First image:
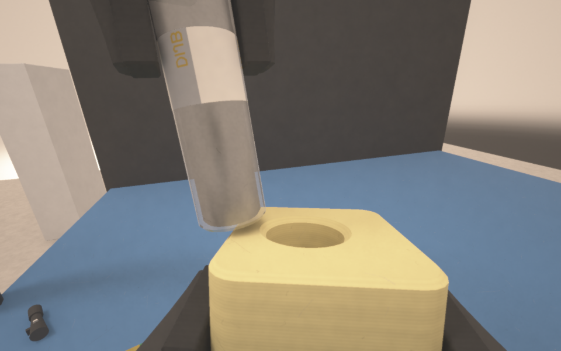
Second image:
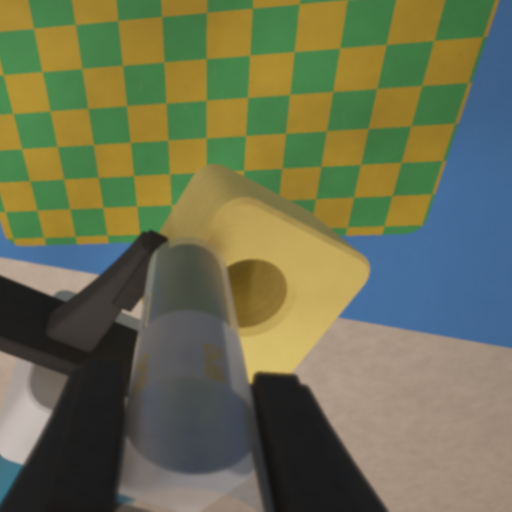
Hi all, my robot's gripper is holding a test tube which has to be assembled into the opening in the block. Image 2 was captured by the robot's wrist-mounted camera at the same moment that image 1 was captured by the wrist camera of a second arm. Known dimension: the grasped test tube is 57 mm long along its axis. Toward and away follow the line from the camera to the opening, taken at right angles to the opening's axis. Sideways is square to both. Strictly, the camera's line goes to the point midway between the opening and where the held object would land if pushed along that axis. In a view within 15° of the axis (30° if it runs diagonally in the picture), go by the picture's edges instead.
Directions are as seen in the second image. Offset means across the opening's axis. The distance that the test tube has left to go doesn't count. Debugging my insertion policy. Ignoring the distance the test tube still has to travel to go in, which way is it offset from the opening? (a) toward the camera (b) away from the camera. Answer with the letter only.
a
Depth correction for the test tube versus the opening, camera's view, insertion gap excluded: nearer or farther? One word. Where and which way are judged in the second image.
farther
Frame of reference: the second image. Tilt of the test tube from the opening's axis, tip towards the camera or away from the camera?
Away
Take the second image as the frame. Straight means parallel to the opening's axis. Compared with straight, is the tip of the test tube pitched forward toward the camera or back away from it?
The tip is pitched back away from the camera.
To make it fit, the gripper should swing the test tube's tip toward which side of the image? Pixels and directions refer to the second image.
Left
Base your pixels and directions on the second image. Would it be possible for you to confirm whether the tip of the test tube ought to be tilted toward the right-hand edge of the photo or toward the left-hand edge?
It ought to be tilted toward the left-hand edge.
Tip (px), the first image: (233, 218)
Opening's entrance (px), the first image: (304, 228)
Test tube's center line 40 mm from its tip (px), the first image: (201, 55)
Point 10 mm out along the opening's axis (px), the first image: (305, 190)
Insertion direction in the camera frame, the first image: [-0.01, 0.99, 0.13]
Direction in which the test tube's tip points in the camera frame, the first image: [0.15, 0.97, 0.19]
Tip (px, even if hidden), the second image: (187, 269)
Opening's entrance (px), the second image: (249, 298)
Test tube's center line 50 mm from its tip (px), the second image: (190, 482)
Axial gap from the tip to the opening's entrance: 1.8 mm
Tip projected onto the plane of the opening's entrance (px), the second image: (185, 265)
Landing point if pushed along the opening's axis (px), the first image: (233, 225)
